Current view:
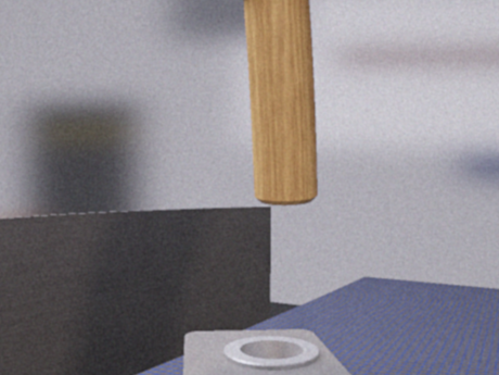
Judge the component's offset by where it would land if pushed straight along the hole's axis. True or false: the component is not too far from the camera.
False
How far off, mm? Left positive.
-4.5 mm
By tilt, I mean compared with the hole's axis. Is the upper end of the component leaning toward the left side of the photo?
Yes
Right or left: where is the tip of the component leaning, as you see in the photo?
right
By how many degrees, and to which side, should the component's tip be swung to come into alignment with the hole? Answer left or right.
2 degrees, left
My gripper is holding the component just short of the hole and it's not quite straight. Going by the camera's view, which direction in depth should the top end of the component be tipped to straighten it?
Away from the camera
